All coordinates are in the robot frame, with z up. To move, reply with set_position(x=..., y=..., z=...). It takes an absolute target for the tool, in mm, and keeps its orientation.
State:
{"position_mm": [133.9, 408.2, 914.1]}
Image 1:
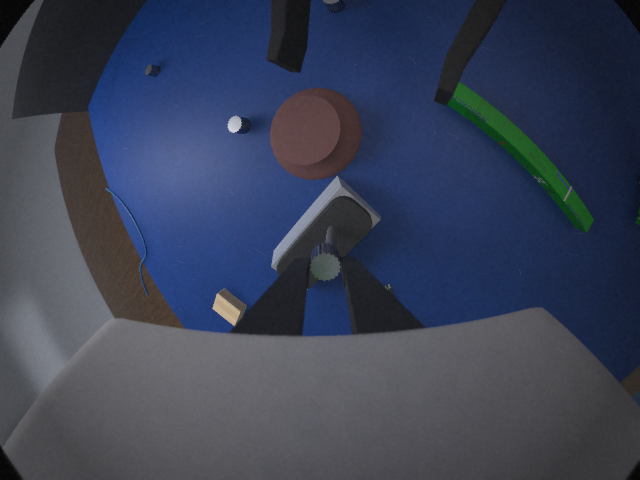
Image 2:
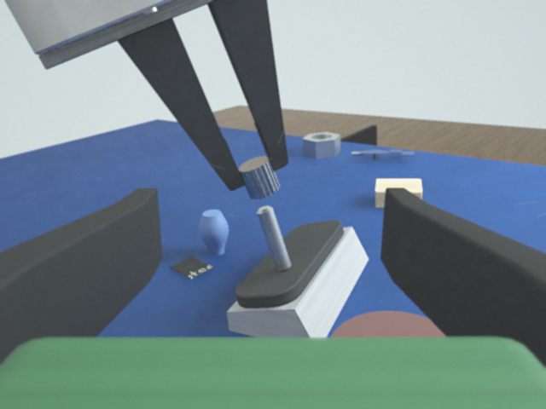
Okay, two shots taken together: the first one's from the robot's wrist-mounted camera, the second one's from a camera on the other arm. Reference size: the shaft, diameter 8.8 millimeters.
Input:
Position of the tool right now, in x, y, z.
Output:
[133.9, 408.2, 914.1]
